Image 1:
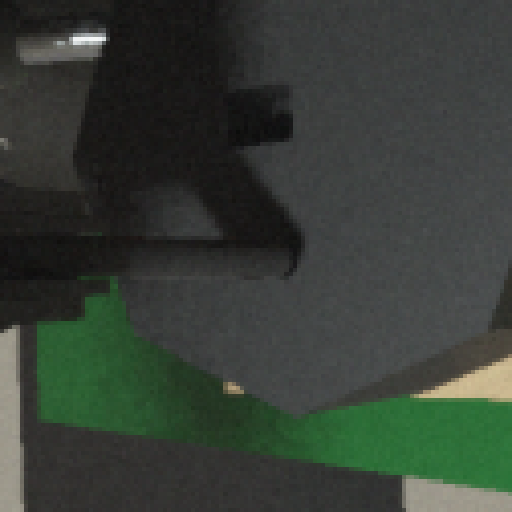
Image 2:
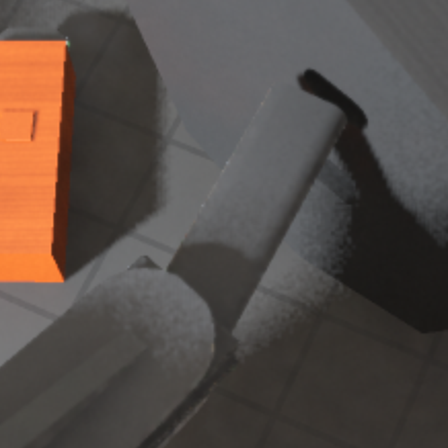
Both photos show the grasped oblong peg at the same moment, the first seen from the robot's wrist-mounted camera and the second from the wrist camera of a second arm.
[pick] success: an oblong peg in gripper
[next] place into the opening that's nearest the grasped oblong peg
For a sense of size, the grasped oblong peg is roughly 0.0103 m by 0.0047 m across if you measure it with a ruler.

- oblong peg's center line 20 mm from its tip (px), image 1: [133, 257]
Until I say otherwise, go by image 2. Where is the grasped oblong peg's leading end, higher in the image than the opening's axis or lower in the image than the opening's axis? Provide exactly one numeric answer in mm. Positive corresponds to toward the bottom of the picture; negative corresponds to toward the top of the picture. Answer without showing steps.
-1.7
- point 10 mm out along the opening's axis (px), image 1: [219, 260]
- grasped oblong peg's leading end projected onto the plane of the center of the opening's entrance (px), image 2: [324, 90]
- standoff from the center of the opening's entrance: 2.7 mm
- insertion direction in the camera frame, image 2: [0.69, -0.68, 0.24]
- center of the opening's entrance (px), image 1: [263, 259]
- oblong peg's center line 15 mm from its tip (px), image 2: [253, 203]
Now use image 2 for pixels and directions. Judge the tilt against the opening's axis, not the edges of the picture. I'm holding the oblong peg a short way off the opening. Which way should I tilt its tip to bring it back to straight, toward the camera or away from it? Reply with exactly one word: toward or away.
toward
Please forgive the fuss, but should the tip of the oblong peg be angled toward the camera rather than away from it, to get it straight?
Yes
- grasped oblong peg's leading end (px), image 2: [309, 104]
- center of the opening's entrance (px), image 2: [335, 99]
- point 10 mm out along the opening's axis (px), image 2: [279, 151]
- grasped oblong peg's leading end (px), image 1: [264, 258]
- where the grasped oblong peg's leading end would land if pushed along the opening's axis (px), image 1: [276, 258]
